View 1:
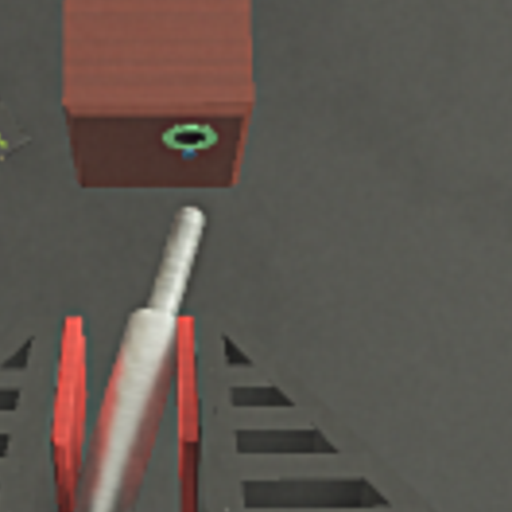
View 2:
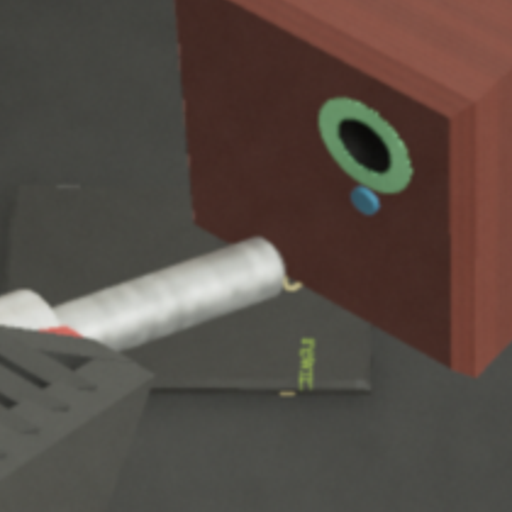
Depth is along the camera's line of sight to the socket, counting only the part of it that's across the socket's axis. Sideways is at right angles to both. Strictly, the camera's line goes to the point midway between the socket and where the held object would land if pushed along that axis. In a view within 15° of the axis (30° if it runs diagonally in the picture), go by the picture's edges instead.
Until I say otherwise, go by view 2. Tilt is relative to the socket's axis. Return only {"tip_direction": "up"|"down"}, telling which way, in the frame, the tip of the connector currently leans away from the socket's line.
{"tip_direction": "down"}
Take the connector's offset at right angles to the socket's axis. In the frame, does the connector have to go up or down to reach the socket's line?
It has to go up in the frame.
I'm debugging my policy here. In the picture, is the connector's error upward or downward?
Downward
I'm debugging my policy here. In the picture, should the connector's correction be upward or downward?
Upward
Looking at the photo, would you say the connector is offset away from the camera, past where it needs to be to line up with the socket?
Yes
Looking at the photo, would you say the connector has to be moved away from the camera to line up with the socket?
No
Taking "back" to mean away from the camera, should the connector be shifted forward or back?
forward
